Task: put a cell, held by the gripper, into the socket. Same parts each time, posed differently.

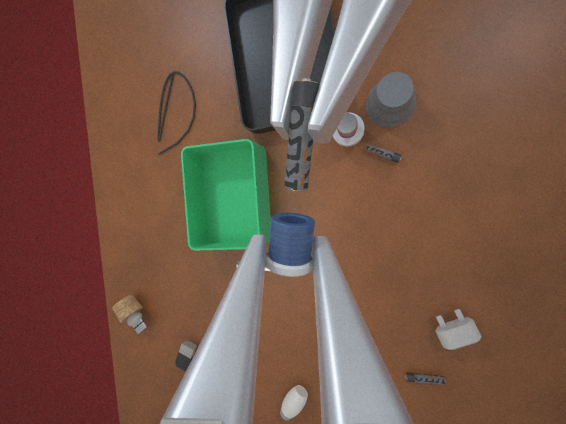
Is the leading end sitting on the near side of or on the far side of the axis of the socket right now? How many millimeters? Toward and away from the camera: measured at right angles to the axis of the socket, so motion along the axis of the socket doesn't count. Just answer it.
0.0 mm
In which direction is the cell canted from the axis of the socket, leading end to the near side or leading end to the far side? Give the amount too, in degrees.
0°
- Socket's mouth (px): (293, 218)

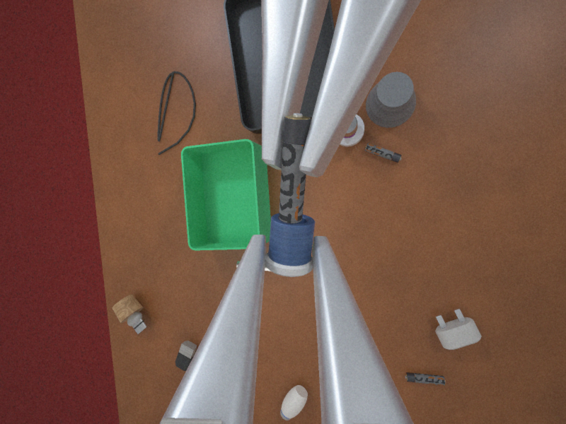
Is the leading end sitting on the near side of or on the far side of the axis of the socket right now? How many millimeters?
Near side, 3.1 mm
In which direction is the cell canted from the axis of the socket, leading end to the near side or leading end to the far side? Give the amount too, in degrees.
Far side, 9°
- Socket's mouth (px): (293, 218)

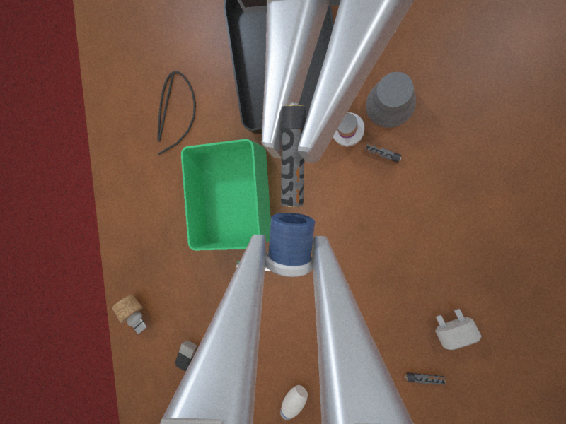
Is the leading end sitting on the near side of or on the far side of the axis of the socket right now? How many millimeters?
Far side, 5.0 mm
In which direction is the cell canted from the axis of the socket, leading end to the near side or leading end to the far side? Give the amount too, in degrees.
Near side, 2°
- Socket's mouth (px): (293, 218)

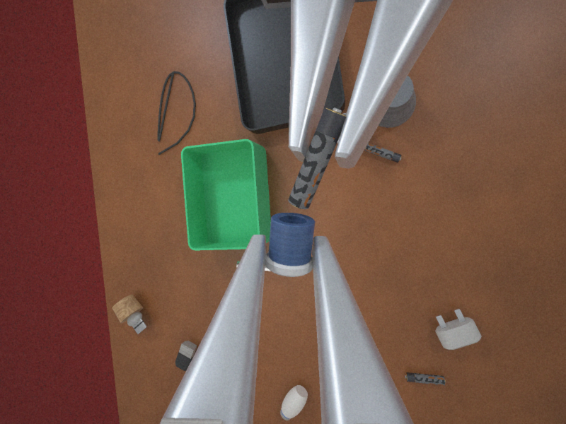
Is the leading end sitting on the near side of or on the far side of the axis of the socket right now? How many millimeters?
Far side, 5.0 mm
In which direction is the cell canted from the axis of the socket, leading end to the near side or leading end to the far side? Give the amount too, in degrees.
Far side, 6°
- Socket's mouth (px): (293, 218)

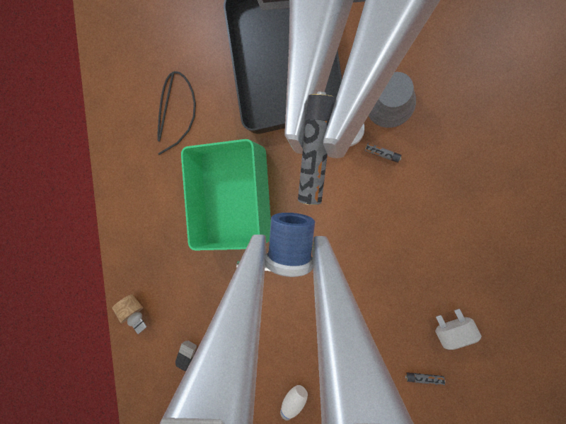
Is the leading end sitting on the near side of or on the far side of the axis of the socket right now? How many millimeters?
Near side, 3.0 mm
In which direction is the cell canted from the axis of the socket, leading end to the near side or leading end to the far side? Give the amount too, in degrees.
0°
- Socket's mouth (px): (293, 218)

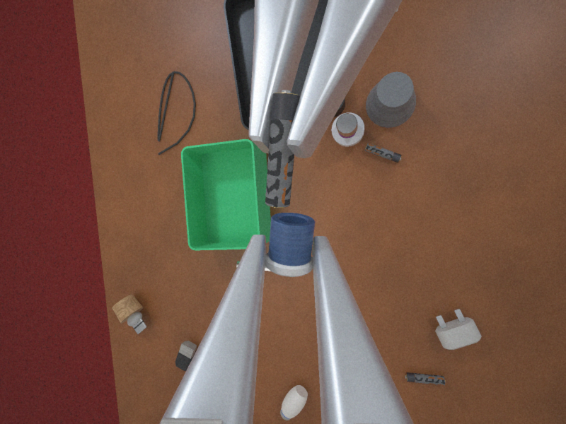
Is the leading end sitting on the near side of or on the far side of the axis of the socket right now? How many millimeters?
Near side, 8.7 mm
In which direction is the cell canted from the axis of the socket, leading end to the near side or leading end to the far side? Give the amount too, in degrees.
0°
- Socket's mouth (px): (293, 218)

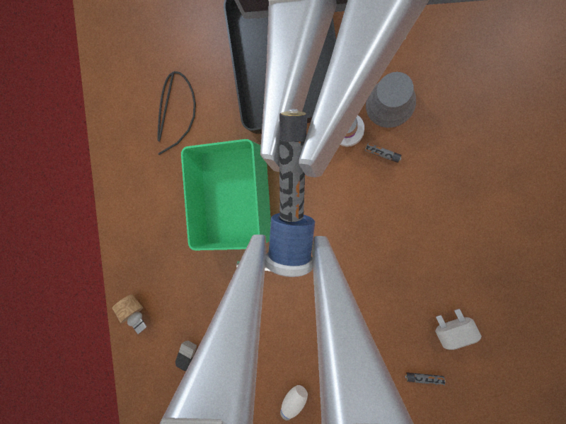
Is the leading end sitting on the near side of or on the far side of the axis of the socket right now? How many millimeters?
Near side, 5.0 mm
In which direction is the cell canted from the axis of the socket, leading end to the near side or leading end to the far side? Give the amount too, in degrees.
Far side, 11°
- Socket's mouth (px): (293, 218)
